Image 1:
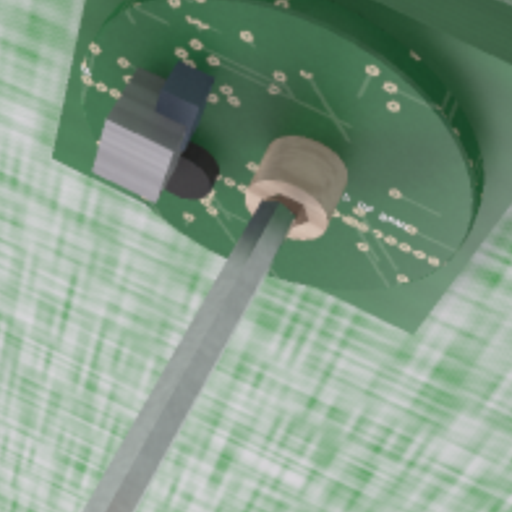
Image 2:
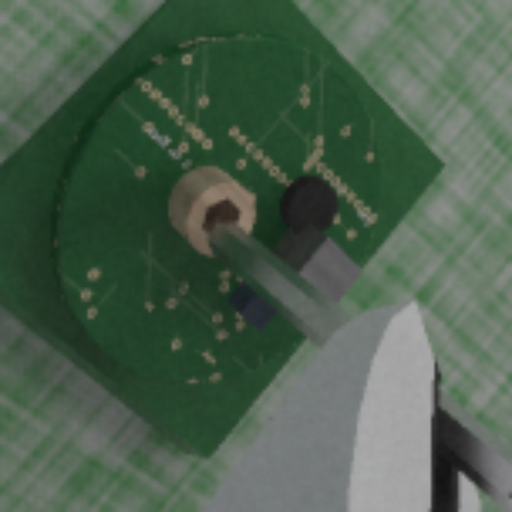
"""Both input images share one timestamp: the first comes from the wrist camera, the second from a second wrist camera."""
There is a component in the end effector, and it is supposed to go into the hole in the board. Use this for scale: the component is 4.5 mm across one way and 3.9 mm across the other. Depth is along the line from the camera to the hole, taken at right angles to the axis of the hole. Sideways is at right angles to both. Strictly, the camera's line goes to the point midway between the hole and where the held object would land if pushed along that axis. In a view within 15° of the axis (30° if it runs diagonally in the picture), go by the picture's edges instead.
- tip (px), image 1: (278, 212)
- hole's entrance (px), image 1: (285, 210)
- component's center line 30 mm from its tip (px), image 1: (144, 449)
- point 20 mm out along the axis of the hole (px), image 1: (212, 363)
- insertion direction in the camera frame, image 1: [0.40, -0.72, 0.56]
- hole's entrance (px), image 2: (221, 219)
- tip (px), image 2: (222, 236)
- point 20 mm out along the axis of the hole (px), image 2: (290, 281)
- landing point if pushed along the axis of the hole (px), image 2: (216, 231)
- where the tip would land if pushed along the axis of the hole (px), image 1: (283, 200)
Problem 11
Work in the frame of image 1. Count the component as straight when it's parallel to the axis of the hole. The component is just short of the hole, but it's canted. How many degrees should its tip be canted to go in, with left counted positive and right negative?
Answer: +3°
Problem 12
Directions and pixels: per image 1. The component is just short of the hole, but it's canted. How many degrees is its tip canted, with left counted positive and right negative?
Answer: -3°
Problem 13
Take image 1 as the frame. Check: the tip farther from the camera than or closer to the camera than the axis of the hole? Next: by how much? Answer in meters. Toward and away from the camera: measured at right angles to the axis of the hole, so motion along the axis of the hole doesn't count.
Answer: closer, 0.0015 m
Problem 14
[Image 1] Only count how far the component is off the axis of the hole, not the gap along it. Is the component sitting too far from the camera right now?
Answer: No
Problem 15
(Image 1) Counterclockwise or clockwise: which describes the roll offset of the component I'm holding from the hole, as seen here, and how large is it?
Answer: Clockwise, 24°.
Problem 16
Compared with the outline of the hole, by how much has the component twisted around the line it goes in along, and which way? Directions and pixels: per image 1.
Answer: Clockwise, 24°.
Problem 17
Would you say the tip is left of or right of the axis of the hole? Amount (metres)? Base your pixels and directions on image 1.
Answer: left, 0.0006 m
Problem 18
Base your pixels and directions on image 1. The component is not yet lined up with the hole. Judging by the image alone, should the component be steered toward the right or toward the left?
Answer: Toward the right
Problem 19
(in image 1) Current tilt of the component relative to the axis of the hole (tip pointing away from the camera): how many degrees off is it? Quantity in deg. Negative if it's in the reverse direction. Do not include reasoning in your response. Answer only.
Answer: -1
